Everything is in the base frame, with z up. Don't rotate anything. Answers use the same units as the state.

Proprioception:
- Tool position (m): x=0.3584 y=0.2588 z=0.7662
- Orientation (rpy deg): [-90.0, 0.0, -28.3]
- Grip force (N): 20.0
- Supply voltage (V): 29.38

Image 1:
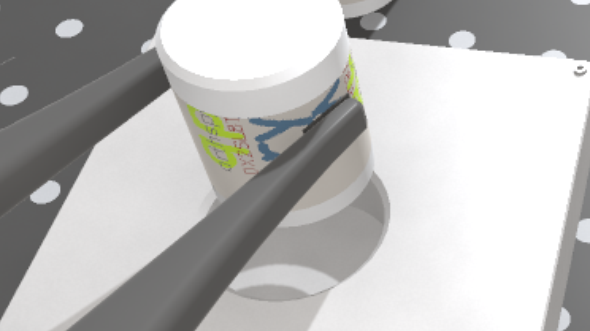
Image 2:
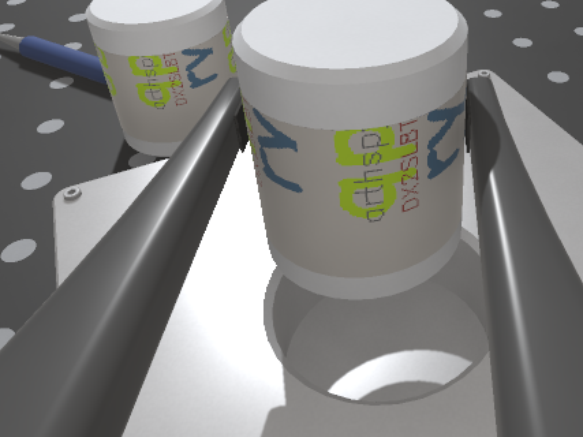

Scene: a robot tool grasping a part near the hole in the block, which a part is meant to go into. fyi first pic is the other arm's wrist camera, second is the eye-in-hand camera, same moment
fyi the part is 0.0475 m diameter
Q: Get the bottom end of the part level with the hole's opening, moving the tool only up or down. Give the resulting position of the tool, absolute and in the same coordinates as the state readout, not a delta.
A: x=0.3584 y=0.2588 z=0.7555
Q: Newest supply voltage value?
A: 29.38 V
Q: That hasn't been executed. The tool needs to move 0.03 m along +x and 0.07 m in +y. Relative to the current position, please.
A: x=0.0300 y=0.0700 z=0.0000
